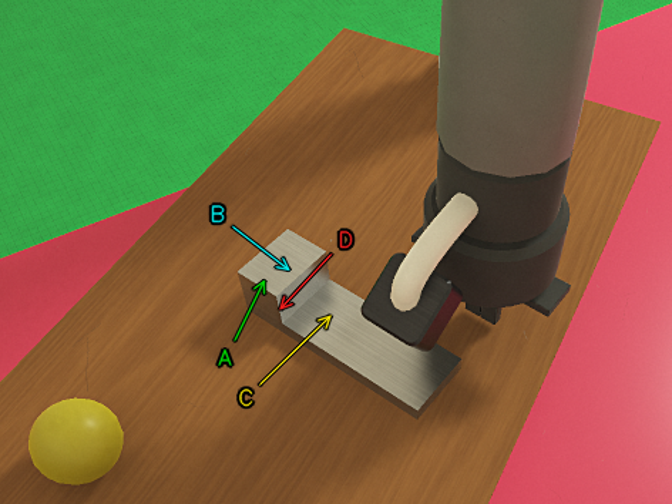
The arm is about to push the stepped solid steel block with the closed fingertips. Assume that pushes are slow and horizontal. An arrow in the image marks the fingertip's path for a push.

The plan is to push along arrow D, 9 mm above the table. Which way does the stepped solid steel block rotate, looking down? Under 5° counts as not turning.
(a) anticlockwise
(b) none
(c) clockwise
a
